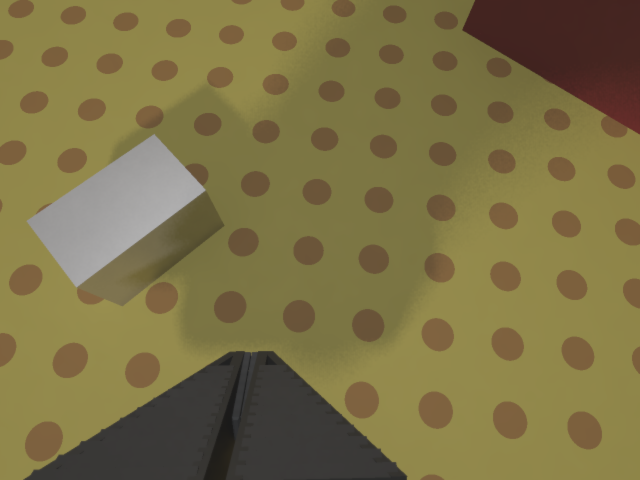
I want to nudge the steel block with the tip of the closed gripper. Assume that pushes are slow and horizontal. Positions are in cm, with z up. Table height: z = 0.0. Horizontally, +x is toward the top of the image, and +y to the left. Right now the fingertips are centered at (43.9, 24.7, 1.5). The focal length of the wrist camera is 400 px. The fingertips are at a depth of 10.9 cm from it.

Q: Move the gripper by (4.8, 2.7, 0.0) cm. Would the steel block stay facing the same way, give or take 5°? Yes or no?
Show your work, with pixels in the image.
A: The push goes from (252, 362) to (174, 201).
In the image, it goes mostly up.
The center of mass is at (137, 223).
The push's line passes right of the center of mass.
Pushing up, right of the center of mass, turns it counterclockwise.
Answer: No
